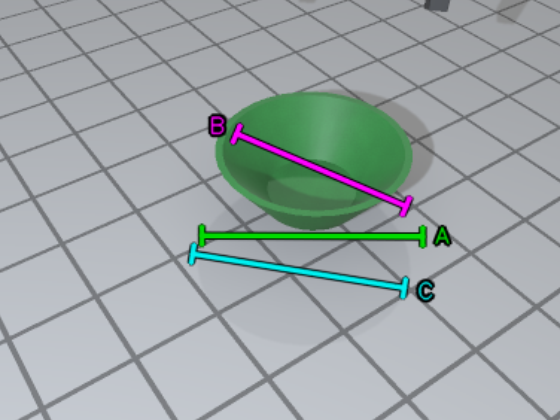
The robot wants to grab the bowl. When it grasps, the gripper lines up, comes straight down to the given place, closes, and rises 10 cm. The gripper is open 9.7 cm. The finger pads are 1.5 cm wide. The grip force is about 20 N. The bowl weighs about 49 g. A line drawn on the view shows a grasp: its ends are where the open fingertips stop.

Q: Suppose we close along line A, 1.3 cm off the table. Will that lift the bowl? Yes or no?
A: No
